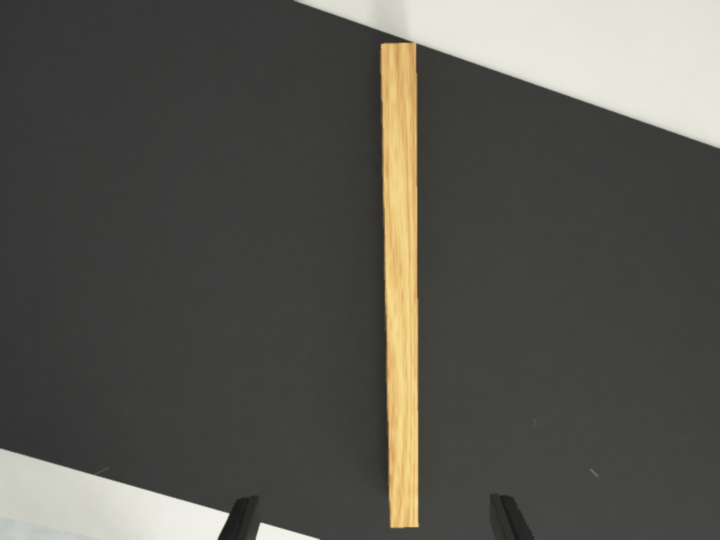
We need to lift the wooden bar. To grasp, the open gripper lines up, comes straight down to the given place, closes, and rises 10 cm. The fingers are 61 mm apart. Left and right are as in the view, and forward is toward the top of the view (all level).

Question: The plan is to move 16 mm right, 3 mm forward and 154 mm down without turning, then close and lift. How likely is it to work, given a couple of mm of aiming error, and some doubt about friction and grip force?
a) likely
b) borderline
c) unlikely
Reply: b

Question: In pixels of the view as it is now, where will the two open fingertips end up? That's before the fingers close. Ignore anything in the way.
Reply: (343, 313) and (456, 311)

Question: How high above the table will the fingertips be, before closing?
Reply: 26 mm

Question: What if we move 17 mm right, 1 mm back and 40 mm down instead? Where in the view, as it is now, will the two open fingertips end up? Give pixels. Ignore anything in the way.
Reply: (332, 431) and (513, 429)
